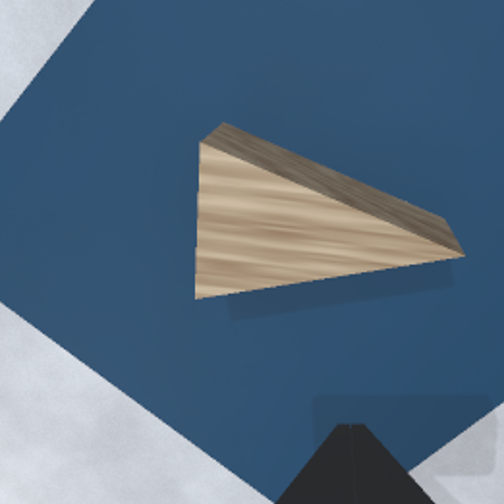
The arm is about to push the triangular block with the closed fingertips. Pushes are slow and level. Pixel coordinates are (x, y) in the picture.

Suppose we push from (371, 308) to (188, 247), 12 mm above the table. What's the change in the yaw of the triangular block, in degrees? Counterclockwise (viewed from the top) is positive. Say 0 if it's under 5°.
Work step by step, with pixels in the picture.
In the picture, it goes mostly left.
The center of mass is at (292, 216). Projected to the push's height, it's at (293, 211).
The push's line passes below the center of mass.
Pushing left, below the center of mass, turns it clockwise.
Answer: -21
